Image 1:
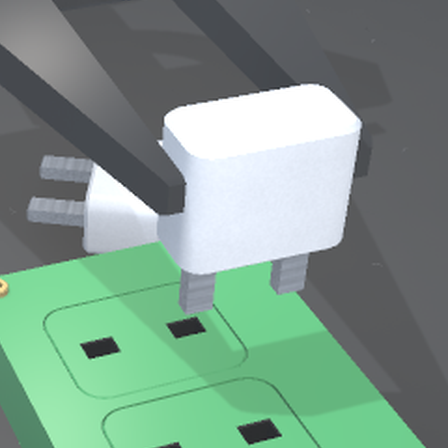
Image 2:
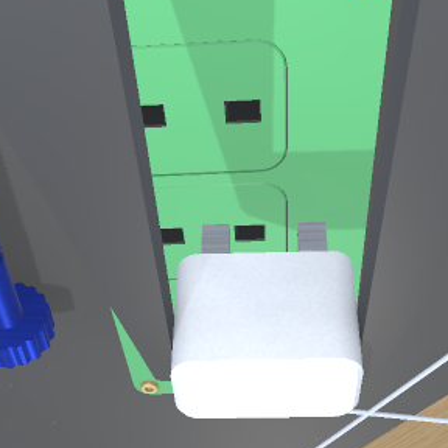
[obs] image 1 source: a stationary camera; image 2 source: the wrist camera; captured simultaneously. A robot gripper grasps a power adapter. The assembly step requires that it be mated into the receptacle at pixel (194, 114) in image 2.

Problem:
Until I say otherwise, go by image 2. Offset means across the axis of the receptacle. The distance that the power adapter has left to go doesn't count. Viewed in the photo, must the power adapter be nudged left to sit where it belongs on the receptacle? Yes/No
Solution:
Yes
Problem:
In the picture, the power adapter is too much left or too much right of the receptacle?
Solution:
Too much right
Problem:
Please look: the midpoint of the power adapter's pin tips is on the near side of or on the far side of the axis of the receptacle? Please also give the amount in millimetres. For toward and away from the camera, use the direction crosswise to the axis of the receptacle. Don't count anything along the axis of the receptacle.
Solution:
far side, 15 mm
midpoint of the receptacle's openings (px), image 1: (143, 337)
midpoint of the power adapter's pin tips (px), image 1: (241, 298)
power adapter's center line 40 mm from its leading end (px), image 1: (259, 145)
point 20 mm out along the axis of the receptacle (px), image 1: (148, 270)
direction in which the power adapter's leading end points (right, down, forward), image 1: [0.02, 0.80, 0.59]
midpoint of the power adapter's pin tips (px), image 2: (263, 228)
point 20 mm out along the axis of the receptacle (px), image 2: (191, 172)
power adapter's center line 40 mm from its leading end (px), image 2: (266, 366)
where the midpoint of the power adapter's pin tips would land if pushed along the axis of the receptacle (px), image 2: (262, 169)
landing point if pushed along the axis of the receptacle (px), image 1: (232, 367)
